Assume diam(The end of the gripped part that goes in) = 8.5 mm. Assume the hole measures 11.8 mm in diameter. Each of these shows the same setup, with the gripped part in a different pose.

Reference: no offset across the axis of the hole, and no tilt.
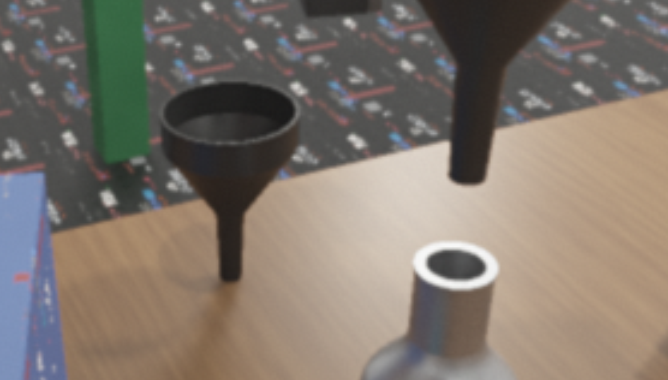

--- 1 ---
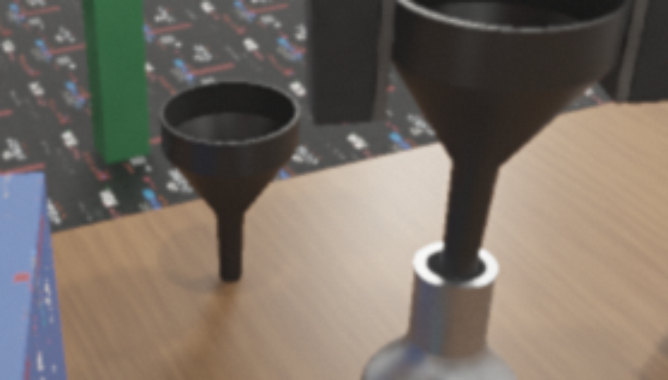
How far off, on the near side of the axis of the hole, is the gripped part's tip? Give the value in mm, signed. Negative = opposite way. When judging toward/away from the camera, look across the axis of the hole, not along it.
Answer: 1.5
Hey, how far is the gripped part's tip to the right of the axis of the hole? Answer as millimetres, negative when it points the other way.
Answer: 0.5
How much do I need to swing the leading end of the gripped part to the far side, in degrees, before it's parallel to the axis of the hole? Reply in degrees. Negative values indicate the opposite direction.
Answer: 1
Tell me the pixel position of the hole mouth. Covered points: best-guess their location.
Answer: (455, 264)
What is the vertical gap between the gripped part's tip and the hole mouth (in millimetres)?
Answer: 0.5 mm

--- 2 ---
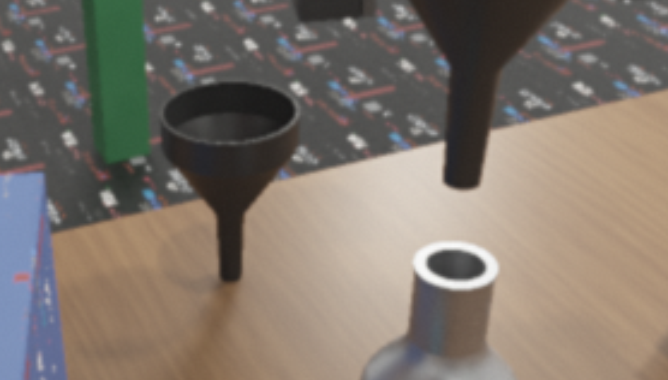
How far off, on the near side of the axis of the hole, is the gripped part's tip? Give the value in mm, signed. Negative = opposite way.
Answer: 1.1
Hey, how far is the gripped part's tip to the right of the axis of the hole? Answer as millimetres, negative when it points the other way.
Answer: -0.8
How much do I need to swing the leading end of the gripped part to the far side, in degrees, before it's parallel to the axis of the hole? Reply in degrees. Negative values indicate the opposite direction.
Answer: 0
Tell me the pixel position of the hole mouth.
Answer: (455, 264)
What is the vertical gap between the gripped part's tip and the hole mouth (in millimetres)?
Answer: 18.8 mm

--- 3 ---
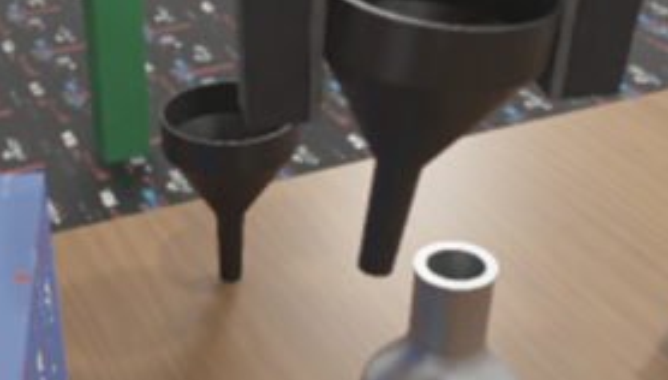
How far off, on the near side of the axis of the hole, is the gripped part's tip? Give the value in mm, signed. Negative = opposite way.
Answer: 8.1
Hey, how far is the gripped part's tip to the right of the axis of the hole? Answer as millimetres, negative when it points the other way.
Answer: -14.5
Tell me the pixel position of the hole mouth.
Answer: (455, 264)
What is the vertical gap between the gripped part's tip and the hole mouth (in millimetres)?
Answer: 3.1 mm

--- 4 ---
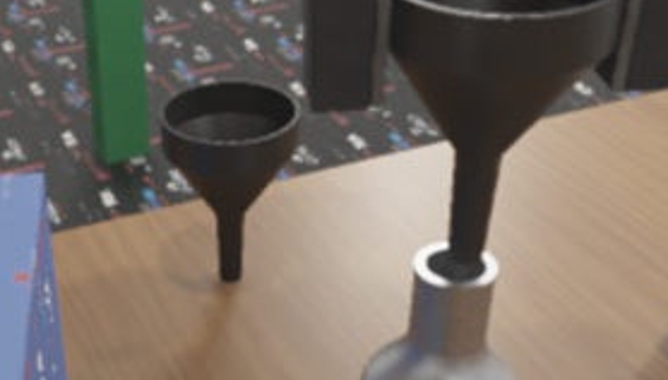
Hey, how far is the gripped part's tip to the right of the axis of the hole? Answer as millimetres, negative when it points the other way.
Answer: 1.5
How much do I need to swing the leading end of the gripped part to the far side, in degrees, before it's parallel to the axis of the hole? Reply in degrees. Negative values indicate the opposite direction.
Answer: 0
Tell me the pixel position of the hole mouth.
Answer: (455, 264)
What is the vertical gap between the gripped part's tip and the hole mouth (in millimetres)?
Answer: 2.1 mm

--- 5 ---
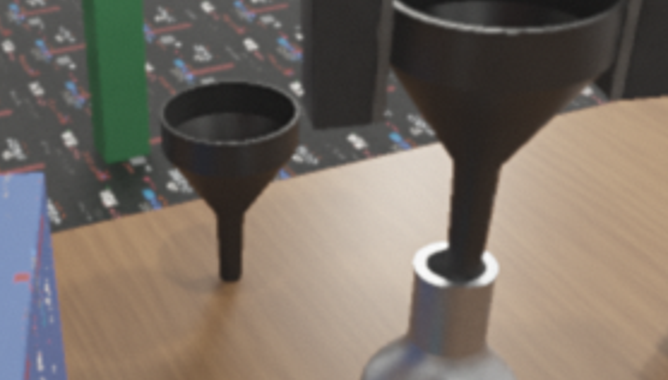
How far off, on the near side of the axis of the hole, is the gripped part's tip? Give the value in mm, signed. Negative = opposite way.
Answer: 1.0
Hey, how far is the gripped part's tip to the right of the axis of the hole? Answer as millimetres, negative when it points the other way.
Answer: 1.4
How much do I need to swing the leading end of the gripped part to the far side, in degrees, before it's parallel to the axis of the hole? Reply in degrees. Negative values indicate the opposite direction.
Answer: 0
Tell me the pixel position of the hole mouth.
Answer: (455, 264)
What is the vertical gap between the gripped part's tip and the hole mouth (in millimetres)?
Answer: 0.6 mm

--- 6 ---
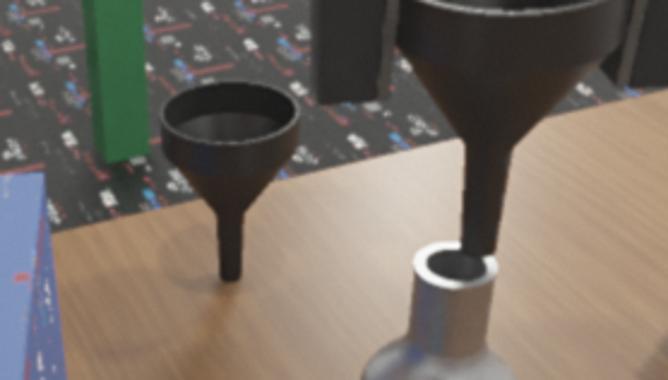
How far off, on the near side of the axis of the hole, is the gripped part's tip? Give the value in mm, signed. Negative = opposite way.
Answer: -3.0
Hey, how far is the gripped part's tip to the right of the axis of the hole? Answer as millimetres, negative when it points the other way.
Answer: 3.6
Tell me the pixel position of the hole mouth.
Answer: (455, 264)
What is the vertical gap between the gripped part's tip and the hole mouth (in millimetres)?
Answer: 2.1 mm

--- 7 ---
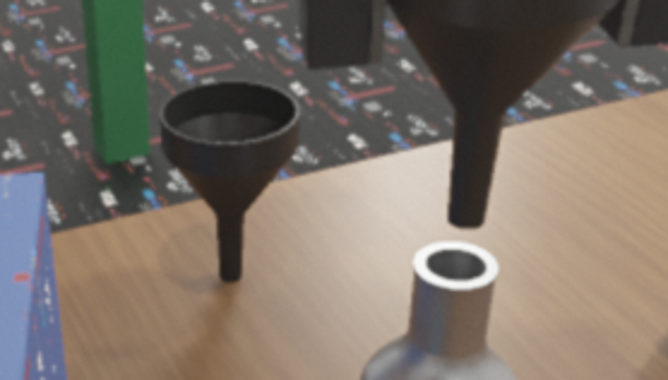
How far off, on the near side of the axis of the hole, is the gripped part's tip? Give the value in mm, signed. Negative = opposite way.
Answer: 1.2
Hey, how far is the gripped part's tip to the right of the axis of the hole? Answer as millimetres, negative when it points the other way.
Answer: 0.8
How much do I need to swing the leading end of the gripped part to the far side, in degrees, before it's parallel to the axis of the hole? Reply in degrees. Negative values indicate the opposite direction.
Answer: 0
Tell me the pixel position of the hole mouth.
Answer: (455, 264)
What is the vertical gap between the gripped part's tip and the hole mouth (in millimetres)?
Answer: 10.8 mm
